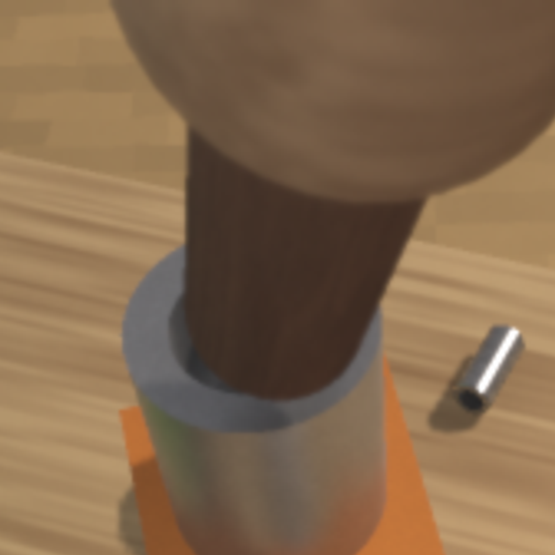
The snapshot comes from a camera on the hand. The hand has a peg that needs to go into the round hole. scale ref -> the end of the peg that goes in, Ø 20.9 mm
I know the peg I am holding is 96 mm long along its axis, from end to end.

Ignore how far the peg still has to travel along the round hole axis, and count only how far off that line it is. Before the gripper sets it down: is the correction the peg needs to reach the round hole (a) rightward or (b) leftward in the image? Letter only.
b

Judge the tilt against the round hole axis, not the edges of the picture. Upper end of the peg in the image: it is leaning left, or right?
right

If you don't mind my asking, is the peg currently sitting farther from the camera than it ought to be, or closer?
closer

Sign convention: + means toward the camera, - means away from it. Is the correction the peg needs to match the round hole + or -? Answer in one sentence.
The correction is -.

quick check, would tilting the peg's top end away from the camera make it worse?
no

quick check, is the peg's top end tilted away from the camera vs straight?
no

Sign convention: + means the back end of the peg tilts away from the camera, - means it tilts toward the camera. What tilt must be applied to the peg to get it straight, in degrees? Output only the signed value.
+24
